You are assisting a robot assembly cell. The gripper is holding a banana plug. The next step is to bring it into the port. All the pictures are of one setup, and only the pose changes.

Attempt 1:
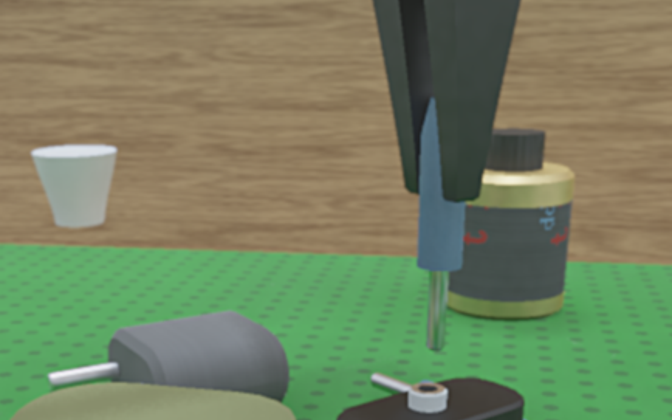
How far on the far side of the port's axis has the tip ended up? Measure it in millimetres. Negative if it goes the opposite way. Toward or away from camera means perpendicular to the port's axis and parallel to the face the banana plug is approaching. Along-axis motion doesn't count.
8.6
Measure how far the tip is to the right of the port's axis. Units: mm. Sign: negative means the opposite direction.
1.2
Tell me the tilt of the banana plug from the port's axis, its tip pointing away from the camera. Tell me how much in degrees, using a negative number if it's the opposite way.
0

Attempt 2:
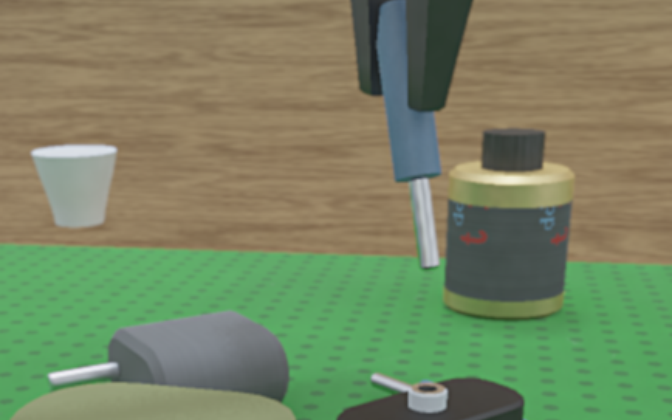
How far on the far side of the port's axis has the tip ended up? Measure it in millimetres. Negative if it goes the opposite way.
-2.7
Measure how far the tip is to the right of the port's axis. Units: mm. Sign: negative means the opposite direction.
-0.6
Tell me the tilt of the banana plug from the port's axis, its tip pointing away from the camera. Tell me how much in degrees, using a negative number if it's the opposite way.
-16

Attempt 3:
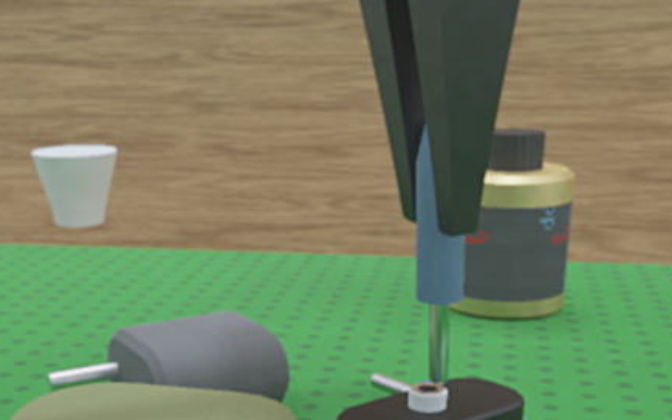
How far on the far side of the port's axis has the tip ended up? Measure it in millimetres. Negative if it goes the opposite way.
-1.3
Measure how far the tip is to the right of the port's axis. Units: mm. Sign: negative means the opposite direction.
2.1
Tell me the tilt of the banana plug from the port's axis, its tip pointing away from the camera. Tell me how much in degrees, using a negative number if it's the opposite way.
2

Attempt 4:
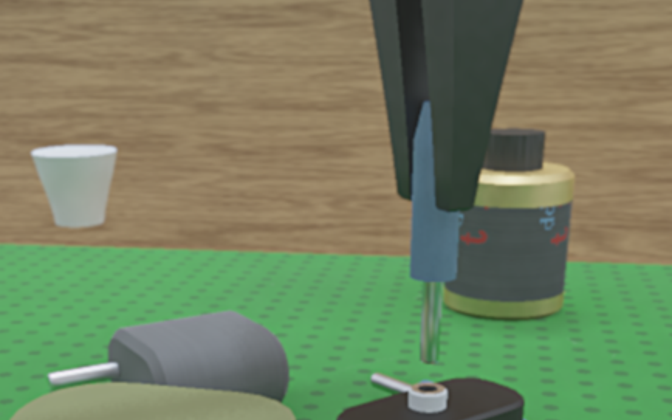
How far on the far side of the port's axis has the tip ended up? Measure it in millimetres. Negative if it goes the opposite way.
0.0
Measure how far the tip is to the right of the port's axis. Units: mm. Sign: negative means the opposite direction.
0.0
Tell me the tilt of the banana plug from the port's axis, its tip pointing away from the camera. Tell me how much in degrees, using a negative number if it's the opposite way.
0

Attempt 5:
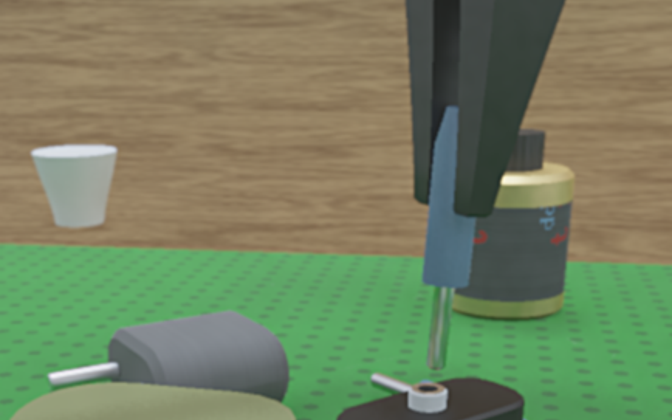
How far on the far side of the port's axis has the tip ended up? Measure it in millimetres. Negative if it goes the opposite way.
-0.6
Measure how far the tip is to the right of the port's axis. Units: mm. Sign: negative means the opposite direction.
1.4
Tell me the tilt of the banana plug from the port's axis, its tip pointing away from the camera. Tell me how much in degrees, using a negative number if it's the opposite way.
-1
